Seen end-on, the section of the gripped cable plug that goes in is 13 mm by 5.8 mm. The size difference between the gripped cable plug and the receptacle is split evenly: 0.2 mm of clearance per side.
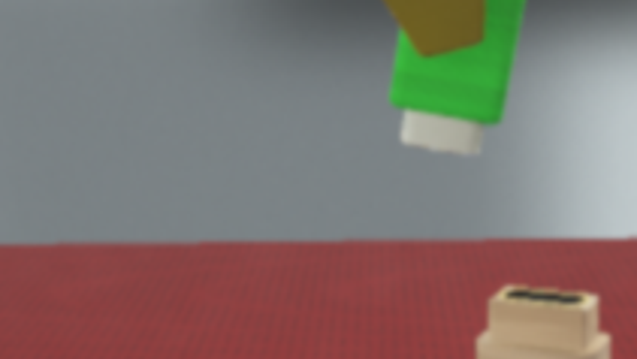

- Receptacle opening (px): [544, 297]
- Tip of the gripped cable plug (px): [439, 146]
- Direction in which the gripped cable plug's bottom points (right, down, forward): [-0.16, 0.95, 0.28]
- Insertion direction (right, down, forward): [0.01, 0.97, 0.22]
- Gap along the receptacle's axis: 24.4 mm
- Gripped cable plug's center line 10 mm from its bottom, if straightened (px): [439, 85]
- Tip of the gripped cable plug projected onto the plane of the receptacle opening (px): [439, 290]
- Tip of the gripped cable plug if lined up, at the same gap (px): [546, 150]
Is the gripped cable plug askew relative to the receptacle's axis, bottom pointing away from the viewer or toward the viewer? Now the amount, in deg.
3 degrees away
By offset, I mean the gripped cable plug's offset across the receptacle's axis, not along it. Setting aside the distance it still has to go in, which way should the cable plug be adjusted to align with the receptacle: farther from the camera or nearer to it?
Nearer
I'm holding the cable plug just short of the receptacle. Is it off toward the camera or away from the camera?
It's off away from the camera.
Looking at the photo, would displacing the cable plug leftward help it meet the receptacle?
No
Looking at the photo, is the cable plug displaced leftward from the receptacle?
Yes
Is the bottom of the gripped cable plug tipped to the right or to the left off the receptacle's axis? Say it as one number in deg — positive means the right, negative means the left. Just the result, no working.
-10
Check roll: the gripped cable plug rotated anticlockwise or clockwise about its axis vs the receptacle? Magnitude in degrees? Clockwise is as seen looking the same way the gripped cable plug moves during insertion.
17 degrees anticlockwise
